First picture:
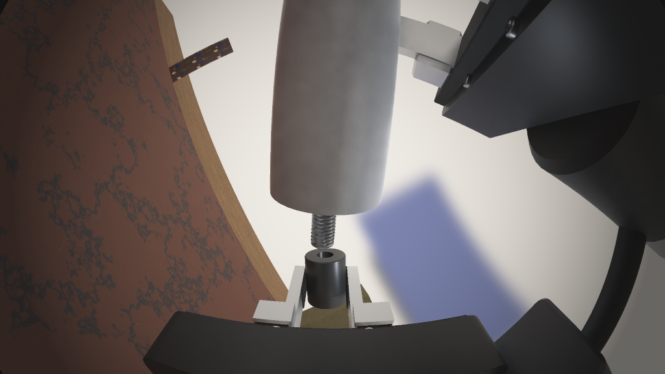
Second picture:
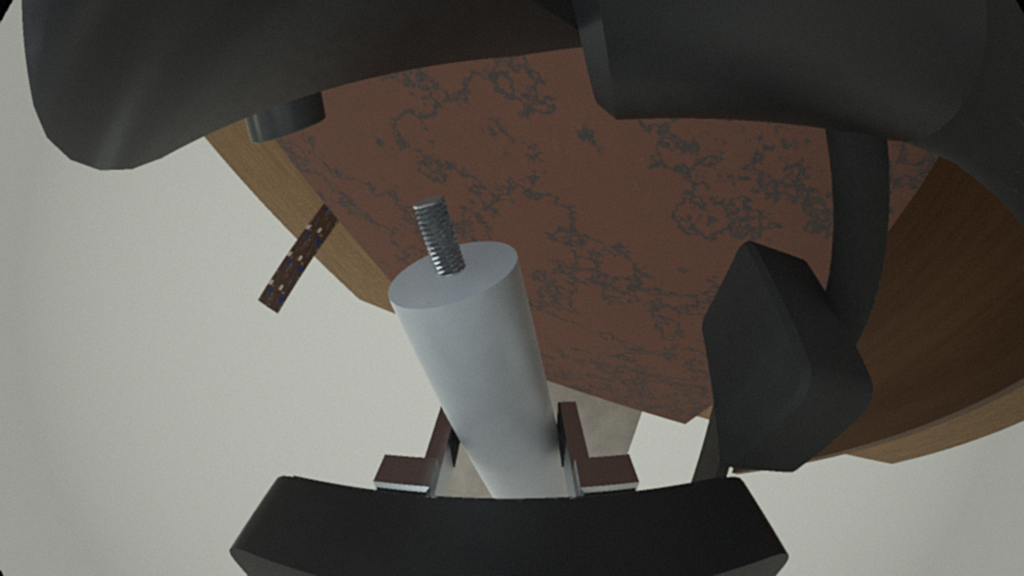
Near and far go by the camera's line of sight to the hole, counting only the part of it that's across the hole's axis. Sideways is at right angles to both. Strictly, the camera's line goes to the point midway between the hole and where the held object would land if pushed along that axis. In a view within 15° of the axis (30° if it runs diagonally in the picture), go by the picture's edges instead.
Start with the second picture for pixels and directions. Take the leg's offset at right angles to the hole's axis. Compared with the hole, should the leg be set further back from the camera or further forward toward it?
Further back

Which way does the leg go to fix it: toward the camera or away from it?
Away from the camera, 27.6 mm.

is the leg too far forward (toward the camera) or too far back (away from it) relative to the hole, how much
too far forward, 27.6 mm

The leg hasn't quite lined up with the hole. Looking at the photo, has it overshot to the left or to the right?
It has overshot to the right.

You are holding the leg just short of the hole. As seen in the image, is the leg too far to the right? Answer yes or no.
Yes

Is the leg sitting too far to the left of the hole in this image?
No

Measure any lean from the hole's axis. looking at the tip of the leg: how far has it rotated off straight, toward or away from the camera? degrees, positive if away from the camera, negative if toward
+13°

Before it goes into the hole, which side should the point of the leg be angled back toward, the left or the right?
It should be angled back toward the right.

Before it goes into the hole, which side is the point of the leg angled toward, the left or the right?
It's angled toward the left.
